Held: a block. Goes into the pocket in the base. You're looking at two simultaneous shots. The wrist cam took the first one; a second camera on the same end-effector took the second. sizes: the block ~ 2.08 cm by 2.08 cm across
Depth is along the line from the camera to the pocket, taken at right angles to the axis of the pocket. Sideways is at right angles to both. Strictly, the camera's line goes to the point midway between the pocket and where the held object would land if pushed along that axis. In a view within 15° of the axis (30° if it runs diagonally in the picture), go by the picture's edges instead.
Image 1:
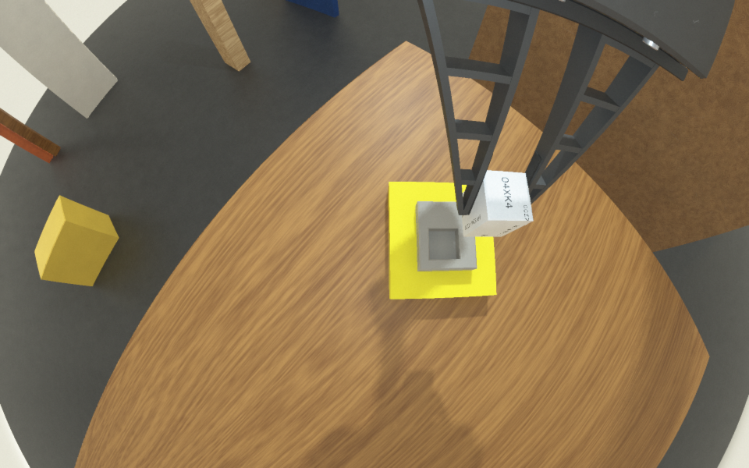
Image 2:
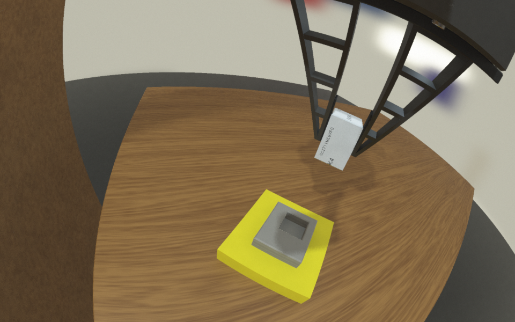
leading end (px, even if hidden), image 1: [480, 216]
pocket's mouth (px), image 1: [444, 243]
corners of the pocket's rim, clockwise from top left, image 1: [428, 228], [458, 228], [460, 258], [429, 259]
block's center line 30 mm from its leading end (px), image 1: [506, 196]
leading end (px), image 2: [330, 158]
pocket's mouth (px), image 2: [294, 225]
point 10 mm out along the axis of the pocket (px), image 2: [298, 218]
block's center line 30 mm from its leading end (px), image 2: [346, 119]
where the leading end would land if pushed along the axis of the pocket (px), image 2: [295, 225]
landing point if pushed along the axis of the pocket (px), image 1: [444, 243]
